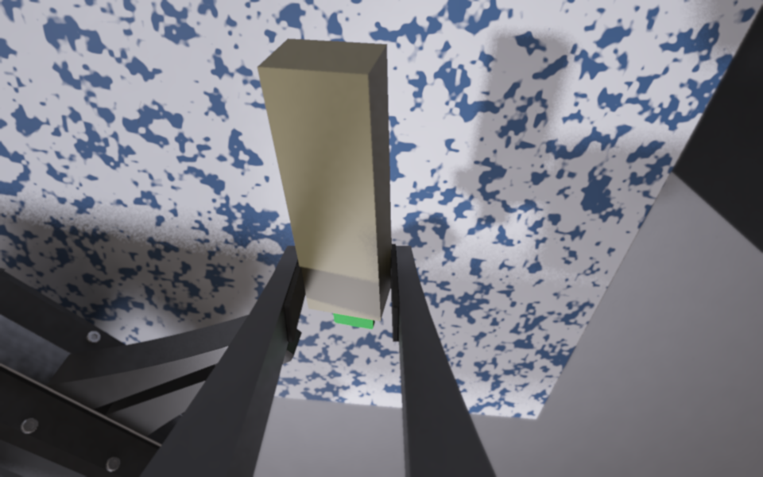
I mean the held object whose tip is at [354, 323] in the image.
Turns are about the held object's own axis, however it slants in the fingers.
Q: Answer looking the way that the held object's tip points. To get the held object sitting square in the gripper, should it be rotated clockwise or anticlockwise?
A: anticlockwise
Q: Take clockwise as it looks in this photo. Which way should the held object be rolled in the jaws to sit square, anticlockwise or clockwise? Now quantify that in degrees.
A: anticlockwise, 14 degrees
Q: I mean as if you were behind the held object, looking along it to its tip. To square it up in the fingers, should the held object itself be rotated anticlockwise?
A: yes
